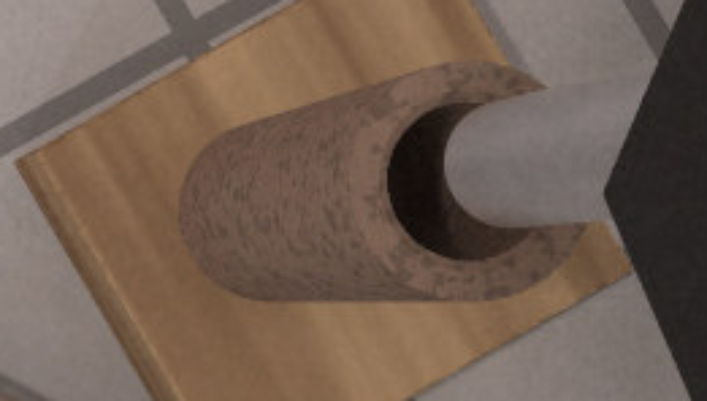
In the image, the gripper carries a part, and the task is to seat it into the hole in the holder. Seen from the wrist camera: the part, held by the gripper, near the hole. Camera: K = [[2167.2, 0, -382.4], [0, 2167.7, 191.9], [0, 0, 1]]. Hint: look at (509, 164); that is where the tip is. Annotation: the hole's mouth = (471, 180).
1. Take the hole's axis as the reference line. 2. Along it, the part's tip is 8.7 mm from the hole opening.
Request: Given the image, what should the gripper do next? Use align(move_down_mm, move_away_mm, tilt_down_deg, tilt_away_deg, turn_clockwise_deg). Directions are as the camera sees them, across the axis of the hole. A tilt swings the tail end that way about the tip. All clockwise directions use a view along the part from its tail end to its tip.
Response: align(0.7, 0.8, 0, 0, 0)
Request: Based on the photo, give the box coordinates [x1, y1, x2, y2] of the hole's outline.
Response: [391, 101, 551, 260]
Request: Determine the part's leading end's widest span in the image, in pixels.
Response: 130 px
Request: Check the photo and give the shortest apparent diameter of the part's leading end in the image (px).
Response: 126 px
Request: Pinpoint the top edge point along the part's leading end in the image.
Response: (497, 101)
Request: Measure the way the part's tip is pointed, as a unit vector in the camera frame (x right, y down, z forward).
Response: [0.03, 0.05, 1.00]
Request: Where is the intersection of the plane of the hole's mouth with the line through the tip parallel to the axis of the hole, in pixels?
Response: (457, 172)
